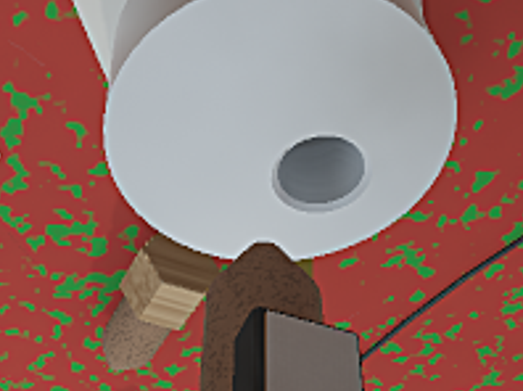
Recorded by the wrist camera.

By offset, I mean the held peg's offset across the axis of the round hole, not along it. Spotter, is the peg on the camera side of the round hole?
Yes
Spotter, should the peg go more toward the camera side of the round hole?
No
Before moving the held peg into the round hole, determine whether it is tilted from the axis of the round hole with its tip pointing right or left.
right
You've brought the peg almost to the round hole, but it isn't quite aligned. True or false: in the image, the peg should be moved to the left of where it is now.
False
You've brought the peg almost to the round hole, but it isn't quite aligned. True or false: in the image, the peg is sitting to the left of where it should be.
True
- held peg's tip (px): [263, 254]
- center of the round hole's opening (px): [322, 175]
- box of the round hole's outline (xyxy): [278, 140, 366, 207]
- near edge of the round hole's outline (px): [317, 140]
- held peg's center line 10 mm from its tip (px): [263, 291]
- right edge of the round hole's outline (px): [366, 167]
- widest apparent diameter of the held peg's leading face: 36 px
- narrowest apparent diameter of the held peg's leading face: 26 px
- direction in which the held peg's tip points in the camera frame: [0.00, -0.76, 0.65]
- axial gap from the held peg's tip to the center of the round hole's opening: 38.5 mm
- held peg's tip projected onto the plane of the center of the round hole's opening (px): [248, 137]
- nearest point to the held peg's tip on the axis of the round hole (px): [348, 291]
